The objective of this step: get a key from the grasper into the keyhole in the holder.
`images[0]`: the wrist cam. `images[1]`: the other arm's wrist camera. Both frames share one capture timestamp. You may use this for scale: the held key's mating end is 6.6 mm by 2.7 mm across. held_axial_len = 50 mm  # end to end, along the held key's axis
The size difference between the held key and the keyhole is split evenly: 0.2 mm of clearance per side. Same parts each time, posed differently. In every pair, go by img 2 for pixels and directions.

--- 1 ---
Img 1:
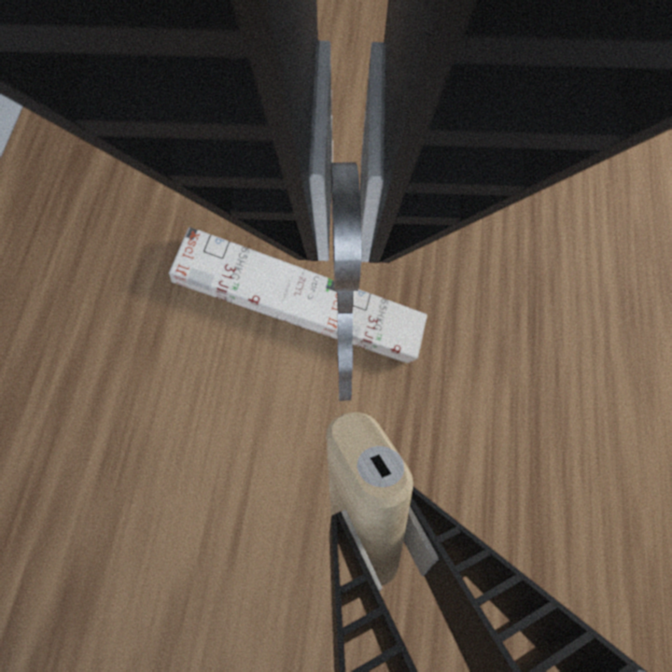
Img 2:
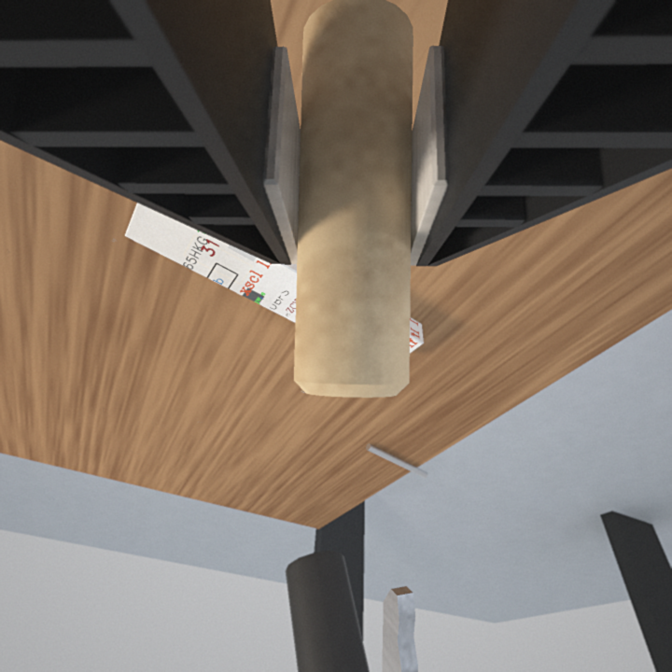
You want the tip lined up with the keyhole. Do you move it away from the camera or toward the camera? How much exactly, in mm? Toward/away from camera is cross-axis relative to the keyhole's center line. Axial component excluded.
toward, 3 mm

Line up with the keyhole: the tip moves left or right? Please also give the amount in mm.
left, 9 mm

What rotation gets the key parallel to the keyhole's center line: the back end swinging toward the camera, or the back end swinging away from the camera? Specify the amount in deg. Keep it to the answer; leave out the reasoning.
away, 0.5°

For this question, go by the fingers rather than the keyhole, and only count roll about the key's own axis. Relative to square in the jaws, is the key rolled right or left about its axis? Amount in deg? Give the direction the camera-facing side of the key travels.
left, 3.6°

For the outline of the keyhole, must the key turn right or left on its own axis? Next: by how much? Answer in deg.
left, 22.7°

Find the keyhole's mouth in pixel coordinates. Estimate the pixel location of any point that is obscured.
(343, 391)

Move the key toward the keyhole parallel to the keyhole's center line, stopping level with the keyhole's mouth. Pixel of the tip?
(404, 392)

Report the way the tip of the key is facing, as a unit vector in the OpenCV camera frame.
[0.03, -1.00, 0.06]

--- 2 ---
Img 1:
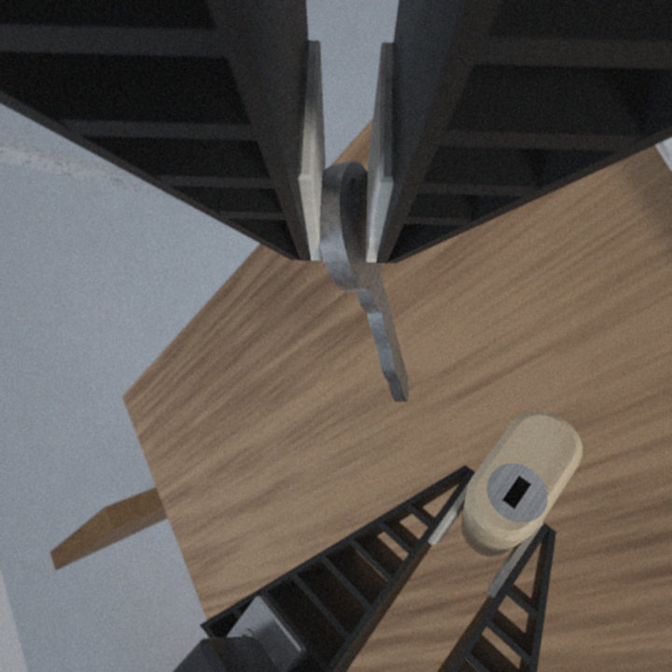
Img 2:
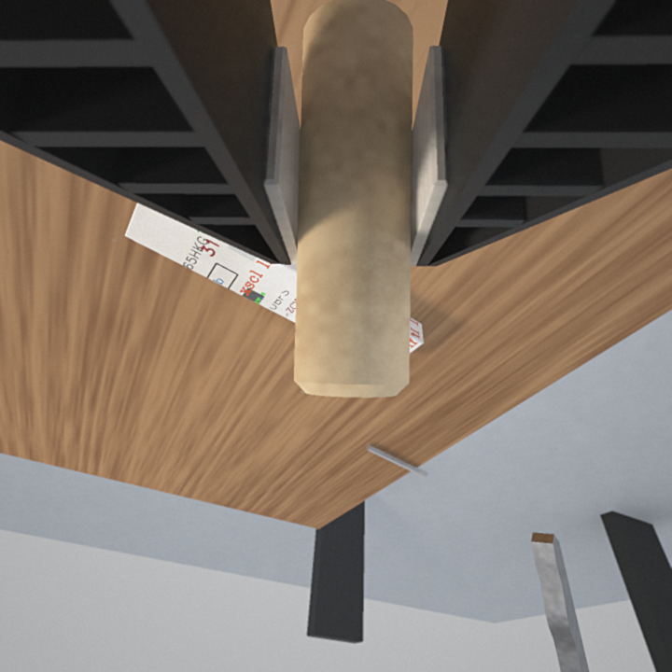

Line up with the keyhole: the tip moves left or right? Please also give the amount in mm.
left, 28 mm

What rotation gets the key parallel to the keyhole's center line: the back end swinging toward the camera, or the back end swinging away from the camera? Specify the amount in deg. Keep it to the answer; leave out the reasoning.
toward, 15.6°

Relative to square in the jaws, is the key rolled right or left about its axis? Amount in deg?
right, 15.5°

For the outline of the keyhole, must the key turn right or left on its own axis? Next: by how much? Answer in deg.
right, 30.4°

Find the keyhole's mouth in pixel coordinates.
(343, 391)

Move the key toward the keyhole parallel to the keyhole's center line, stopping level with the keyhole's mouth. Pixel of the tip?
(541, 398)

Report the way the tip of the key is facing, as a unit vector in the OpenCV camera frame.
[-0.28, -0.95, -0.14]

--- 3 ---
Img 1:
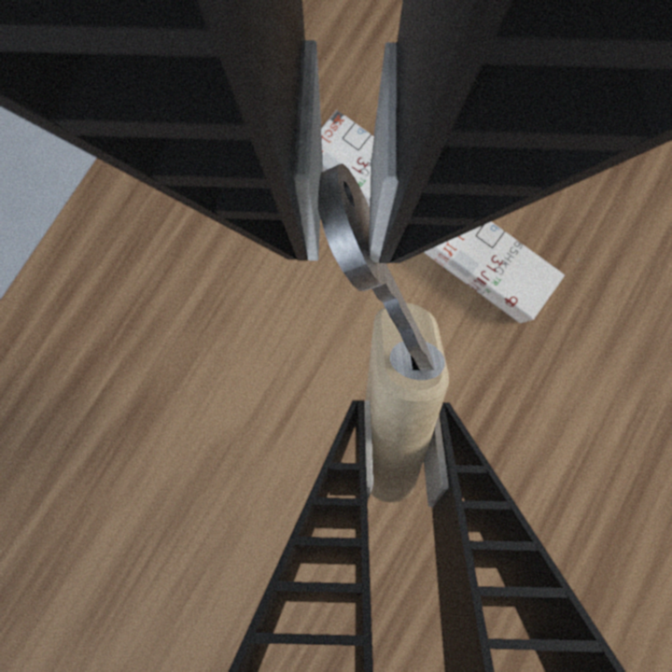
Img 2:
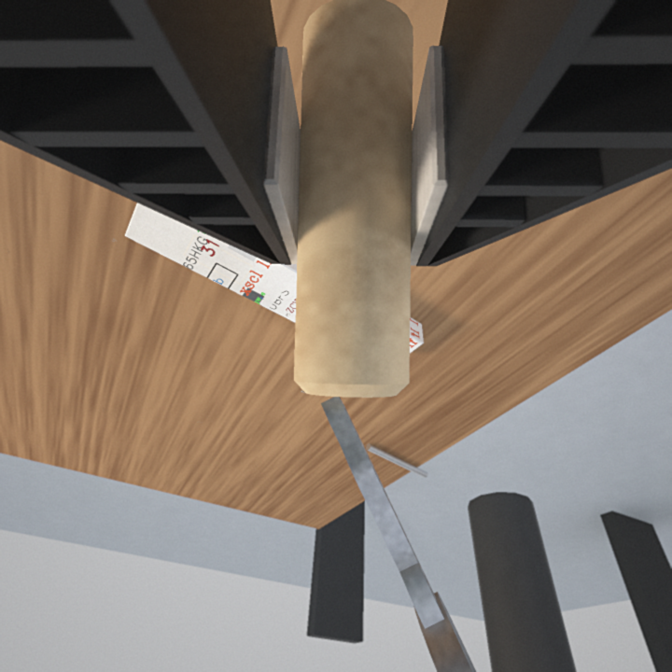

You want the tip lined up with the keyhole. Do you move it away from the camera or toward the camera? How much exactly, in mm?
away, 3 mm

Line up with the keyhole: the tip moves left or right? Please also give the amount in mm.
right, 2 mm

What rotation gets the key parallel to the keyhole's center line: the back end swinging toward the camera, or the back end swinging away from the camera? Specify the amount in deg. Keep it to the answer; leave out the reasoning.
away, 4.3°

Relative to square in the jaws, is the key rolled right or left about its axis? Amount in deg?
left, 0.9°

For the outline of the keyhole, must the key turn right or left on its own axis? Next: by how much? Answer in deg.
left, 0.8°

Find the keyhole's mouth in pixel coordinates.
(343, 391)

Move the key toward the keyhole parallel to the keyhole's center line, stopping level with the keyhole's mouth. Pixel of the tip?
(329, 393)

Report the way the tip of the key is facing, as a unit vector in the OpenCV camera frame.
[-0.43, -0.89, 0.12]

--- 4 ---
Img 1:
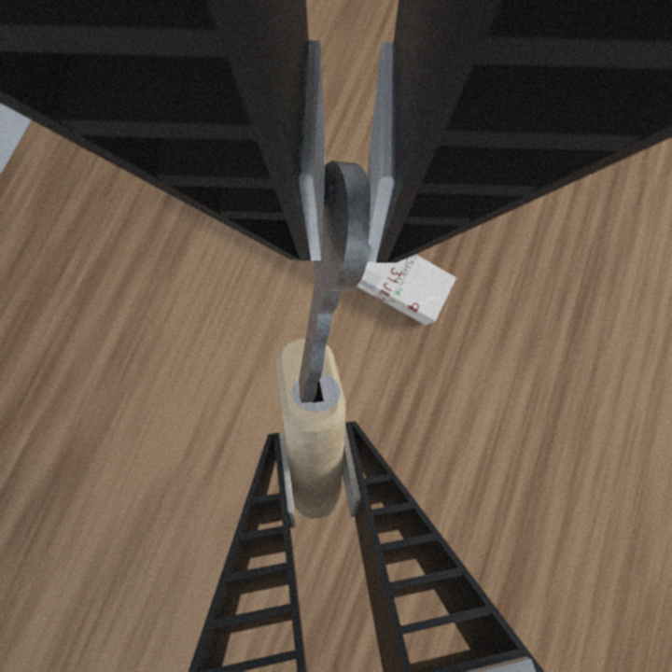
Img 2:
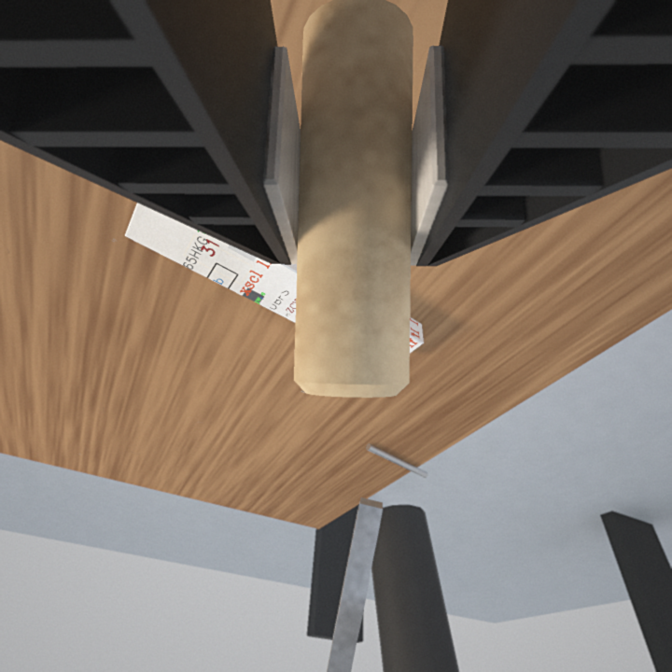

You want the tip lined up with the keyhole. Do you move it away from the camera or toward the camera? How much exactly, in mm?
away, 11 mm

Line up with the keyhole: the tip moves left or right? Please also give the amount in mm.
left, 4 mm

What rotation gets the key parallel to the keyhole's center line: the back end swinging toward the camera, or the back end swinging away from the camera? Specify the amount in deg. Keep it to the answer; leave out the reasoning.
toward, 3.8°

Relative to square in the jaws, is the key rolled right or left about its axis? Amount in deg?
left, 17.2°

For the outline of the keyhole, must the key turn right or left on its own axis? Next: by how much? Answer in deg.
right, 4.1°

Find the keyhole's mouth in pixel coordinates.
(343, 391)

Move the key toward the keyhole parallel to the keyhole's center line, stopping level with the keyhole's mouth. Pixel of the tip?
(373, 399)

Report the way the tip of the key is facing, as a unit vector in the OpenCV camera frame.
[0.19, -0.98, -0.02]
